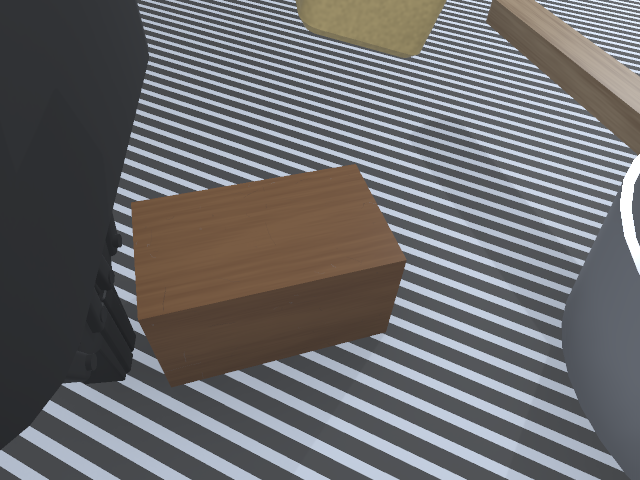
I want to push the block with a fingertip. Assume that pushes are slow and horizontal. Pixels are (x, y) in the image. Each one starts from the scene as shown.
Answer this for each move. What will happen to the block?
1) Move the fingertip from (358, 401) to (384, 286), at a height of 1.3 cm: It slides, and turns counterclockwise by about 35° (seen from above).
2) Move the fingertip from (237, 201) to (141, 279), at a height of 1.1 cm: It slides, and turns counterclockwise by about 25° (seen from above).
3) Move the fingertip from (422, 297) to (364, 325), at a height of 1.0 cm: It slides, and turns clockwise by about 10° (seen from above).
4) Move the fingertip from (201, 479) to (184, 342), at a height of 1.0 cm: It slides, and turns clockwise by about 35° (seen from above).
